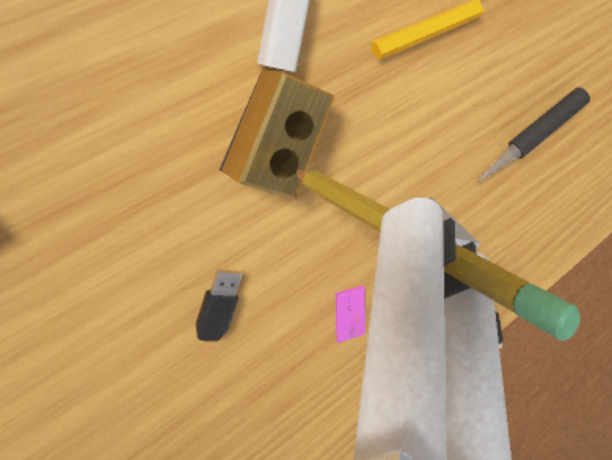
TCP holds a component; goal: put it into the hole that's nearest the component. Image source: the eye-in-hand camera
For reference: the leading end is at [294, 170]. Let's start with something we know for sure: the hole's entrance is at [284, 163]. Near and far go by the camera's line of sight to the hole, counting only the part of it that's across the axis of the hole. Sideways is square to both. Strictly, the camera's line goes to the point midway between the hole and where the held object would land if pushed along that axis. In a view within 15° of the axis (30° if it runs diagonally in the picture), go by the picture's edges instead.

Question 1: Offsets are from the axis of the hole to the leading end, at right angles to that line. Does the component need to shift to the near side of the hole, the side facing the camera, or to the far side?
near

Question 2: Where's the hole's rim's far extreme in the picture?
[297, 169]

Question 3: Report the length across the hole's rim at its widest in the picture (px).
31 px

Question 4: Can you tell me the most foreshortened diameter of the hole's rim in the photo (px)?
28 px

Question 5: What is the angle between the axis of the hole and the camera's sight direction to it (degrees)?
23 degrees

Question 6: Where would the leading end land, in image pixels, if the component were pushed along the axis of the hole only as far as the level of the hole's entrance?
[291, 168]

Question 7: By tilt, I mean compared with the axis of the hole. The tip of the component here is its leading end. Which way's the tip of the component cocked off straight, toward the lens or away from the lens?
Toward

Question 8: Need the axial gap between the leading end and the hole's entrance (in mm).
3.7 mm

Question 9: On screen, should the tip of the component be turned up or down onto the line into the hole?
down
